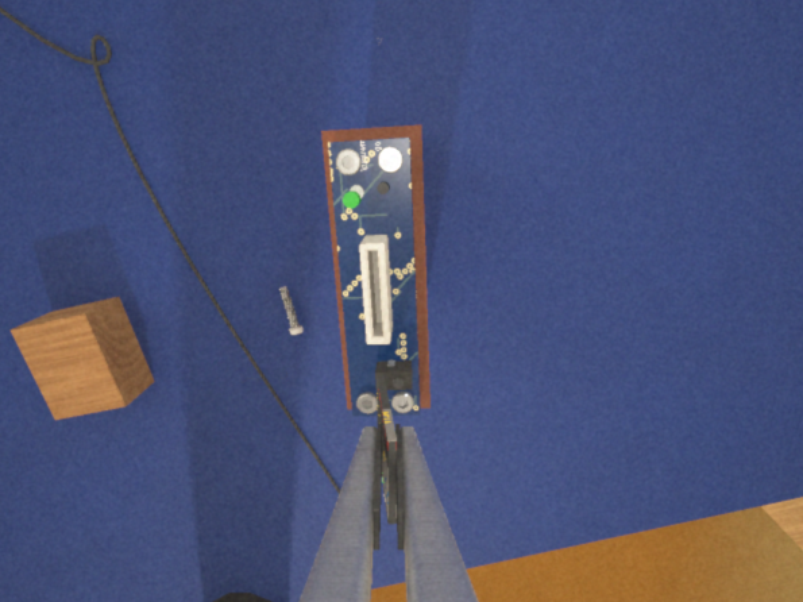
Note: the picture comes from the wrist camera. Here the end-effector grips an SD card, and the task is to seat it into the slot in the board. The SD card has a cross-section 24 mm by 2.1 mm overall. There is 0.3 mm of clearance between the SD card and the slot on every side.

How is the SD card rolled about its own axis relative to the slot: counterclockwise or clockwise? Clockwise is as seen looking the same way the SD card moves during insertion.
clockwise

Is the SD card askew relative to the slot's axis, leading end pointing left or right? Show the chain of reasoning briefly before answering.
Leading end at [380, 411]
30 mm back along its center line: [391, 478]
If it were straight, that would be at [371, 475]
The difference has a component of 20.4 px right
At about 4.24 px/mm, that's 20.4 / 4.24 = 4.8 mm
Its rear end leans asin(4.8 / 30) = 9° that way, so its leading end points left
=> left

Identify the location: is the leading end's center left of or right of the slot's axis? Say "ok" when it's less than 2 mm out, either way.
right

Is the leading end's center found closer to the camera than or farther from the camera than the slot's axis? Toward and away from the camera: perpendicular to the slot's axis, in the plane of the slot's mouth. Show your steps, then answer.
Leading end at [380, 411], slot at [375, 295]
Gap along the axis ≈ 2.0 mm
Pushed straight in, it lands at [381, 407]
Its miss has a component of 109.1 px farther from the camera
Scale that way ≈ 3.23 px/mm
Offset = 109.1 / 3.23 = 33.8 mm
=> farther

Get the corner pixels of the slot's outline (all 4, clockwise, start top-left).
[367, 251], [377, 250], [383, 337], [373, 337]

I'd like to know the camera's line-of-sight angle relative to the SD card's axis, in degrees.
32°

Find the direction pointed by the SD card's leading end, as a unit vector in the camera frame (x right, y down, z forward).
[-0.10, -0.36, 0.93]

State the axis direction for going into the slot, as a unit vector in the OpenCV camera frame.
[0.06, -0.33, 0.94]

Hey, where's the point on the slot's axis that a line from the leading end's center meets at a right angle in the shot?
[374, 297]
